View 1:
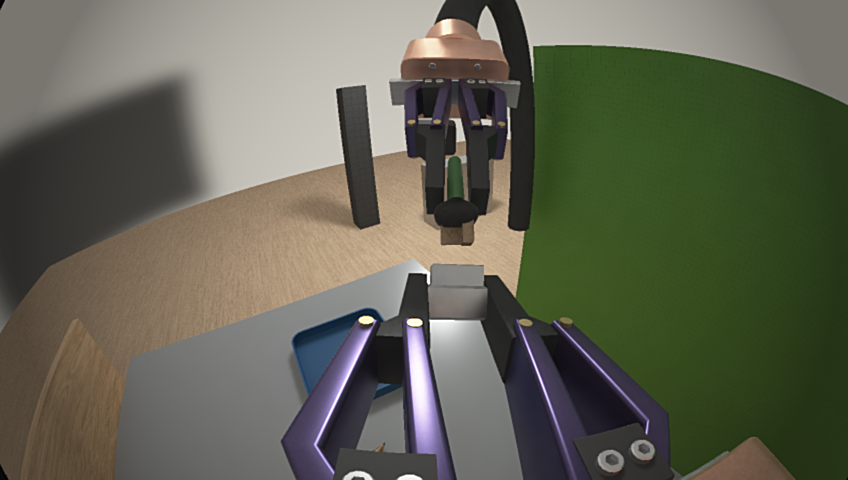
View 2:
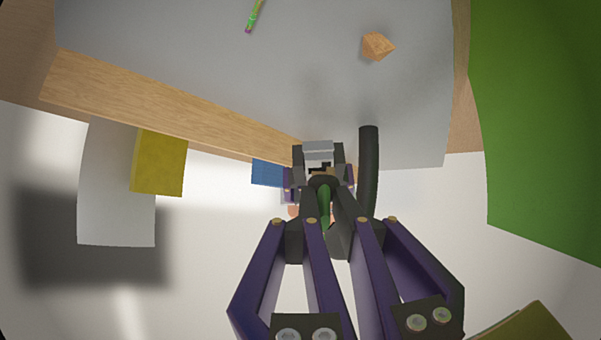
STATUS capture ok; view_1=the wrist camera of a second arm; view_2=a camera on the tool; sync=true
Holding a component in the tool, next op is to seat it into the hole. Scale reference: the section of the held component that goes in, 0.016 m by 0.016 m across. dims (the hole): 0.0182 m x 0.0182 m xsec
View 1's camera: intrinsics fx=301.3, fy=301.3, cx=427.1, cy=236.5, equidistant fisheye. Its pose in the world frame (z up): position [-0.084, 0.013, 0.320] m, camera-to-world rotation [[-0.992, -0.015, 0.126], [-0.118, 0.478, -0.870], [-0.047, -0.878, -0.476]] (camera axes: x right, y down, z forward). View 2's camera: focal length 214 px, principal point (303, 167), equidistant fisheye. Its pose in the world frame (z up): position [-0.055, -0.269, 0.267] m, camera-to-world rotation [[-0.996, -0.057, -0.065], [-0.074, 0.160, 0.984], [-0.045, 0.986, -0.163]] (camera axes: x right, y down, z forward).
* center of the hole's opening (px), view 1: (455, 265)
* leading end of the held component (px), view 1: (456, 244)
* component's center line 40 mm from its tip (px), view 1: (454, 167)
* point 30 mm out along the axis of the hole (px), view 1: (456, 202)
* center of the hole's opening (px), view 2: (319, 170)
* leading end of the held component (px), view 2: (322, 173)
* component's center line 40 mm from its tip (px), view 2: (324, 220)
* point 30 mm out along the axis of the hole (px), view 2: (322, 200)
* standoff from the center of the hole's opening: 10.7 mm
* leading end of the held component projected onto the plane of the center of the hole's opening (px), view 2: (321, 164)
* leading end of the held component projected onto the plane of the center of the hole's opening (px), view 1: (456, 266)
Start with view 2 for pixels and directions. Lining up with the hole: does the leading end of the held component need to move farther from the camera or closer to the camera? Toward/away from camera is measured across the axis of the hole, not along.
farther
